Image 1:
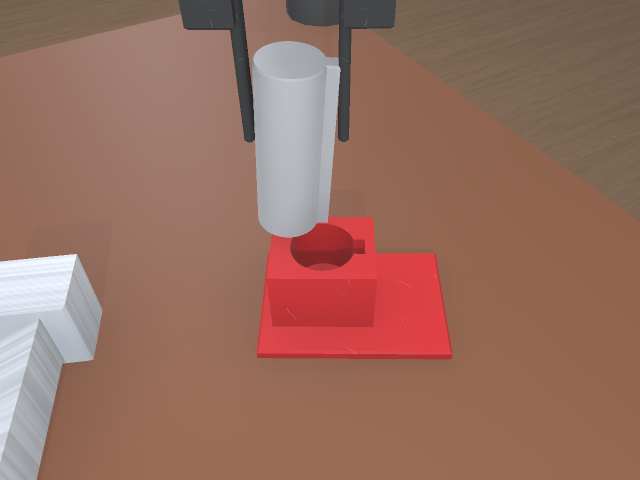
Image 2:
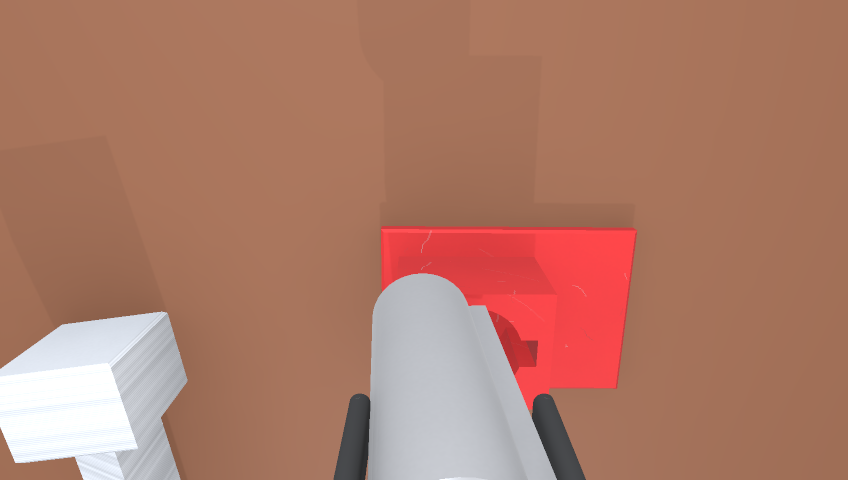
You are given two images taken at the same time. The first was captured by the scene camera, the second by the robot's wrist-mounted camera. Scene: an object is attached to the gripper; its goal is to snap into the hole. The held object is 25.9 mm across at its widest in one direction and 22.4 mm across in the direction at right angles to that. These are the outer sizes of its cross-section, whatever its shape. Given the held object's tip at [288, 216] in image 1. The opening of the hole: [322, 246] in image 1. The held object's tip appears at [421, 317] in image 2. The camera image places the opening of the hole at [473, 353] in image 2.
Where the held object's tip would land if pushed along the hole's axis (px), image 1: [288, 224]
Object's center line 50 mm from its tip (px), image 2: [444, 468]
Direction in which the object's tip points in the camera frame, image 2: [-0.06, -0.33, 0.94]
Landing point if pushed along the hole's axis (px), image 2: [420, 310]

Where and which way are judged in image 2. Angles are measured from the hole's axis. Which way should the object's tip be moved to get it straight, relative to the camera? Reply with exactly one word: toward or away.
away

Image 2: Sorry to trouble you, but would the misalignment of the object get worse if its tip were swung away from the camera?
No
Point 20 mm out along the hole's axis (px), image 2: [482, 399]

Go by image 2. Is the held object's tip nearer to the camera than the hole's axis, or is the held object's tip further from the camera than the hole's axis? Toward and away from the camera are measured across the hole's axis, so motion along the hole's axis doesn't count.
Nearer

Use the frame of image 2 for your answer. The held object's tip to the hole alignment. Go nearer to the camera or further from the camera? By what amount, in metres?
Further, 0.013 m

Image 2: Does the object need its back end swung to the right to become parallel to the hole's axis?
No

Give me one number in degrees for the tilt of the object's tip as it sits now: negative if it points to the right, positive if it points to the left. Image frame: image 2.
+3°

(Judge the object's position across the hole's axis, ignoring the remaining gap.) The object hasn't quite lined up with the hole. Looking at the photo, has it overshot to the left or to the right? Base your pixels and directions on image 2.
It has overshot to the left.
